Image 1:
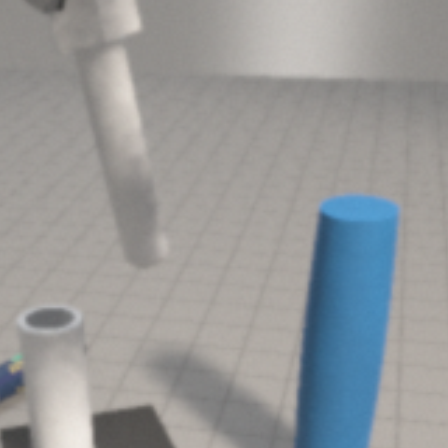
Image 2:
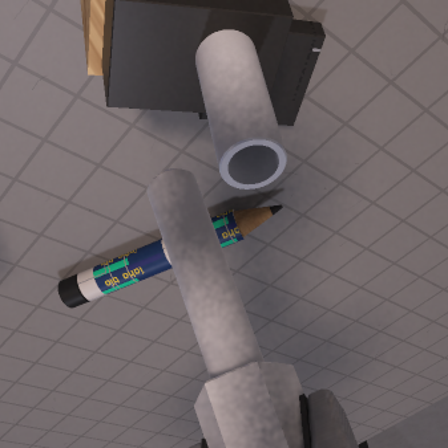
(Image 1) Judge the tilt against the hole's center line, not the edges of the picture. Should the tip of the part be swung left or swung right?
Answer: It should be swung left.
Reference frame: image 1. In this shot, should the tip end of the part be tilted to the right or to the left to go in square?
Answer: It should be tilted to the left.
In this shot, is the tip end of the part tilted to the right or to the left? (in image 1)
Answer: It's tilted to the right.
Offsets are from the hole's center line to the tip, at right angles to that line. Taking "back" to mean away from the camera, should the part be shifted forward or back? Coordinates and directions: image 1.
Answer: back
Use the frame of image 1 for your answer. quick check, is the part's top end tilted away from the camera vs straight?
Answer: yes
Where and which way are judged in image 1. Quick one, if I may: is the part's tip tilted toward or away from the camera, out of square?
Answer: Toward
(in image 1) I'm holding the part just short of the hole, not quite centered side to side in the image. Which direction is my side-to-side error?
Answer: Rightward.
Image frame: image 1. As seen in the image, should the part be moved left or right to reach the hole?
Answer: Left
